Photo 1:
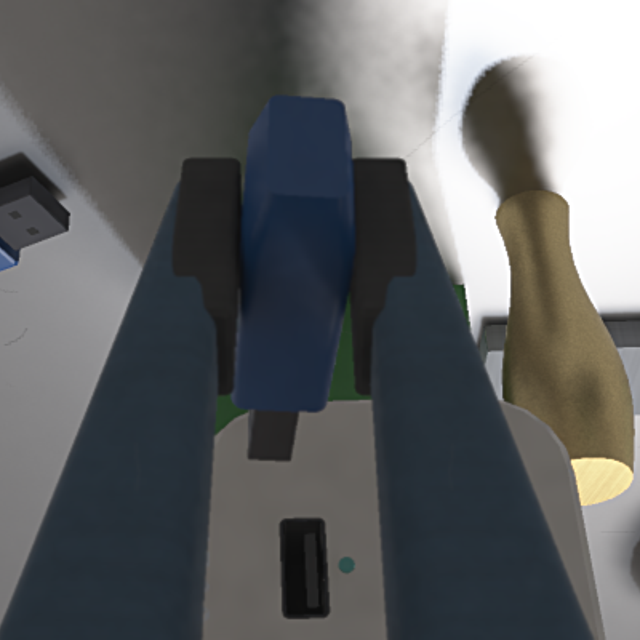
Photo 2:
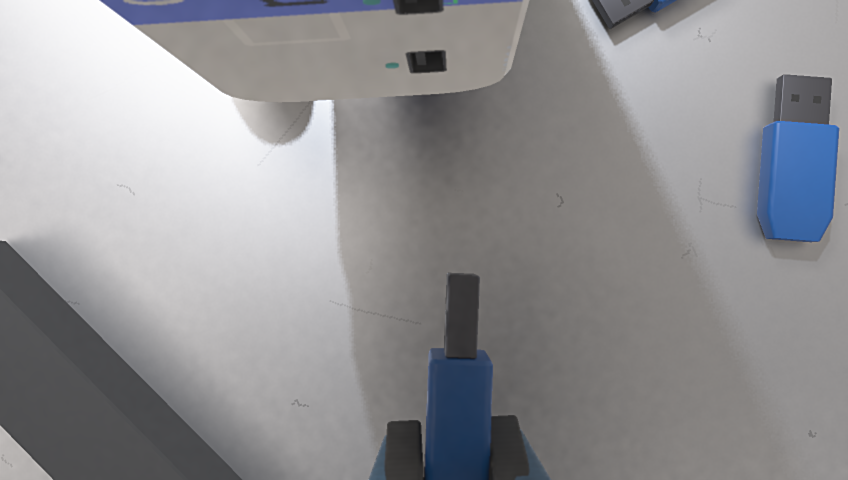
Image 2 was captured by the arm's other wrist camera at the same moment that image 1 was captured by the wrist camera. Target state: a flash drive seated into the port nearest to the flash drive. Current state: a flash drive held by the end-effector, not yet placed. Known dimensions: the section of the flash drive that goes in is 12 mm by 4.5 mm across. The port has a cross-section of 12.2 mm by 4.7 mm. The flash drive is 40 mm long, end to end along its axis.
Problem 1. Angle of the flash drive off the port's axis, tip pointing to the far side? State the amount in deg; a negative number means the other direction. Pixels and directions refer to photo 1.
-1
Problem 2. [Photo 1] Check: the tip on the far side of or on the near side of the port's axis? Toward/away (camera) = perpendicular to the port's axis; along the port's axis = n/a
far side
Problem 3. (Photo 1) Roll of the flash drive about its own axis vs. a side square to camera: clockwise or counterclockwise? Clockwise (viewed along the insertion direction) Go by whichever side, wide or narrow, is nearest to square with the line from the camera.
counterclockwise
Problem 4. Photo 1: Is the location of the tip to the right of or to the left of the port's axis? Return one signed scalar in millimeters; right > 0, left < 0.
-3.7
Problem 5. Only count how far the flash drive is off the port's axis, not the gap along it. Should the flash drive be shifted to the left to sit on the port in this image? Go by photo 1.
No
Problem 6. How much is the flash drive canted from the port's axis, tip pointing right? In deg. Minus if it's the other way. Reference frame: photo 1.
-5
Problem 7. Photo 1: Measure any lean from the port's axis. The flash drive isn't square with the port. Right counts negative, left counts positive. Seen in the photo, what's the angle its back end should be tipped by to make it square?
5°
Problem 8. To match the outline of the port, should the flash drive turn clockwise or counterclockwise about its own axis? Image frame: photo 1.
counterclockwise
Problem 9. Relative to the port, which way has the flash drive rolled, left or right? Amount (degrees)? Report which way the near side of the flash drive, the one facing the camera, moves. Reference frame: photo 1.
left, 2 deg
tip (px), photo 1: (269, 412)
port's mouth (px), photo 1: (304, 567)
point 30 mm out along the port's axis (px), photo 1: (305, 441)
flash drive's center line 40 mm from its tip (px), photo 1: (307, 147)
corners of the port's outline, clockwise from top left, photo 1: (283, 522), (321, 520), (326, 614), (286, 615)
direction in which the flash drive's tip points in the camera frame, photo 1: [-0.09, 0.63, 0.77]
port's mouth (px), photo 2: (427, 62)
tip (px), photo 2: (462, 274)
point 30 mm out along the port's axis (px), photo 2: (437, 264)
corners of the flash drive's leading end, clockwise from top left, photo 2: (446, 272), (475, 273), (480, 275), (448, 274)
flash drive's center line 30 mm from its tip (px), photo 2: (454, 474)
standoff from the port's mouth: 31.6 mm
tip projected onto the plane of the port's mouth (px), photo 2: (451, 65)
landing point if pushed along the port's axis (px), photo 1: (273, 548)
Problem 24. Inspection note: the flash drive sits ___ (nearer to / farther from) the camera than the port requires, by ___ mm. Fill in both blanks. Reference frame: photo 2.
Farther from, 2.6 mm
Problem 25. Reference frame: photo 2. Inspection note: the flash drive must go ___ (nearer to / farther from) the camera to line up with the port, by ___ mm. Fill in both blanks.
Nearer to, 2.6 mm
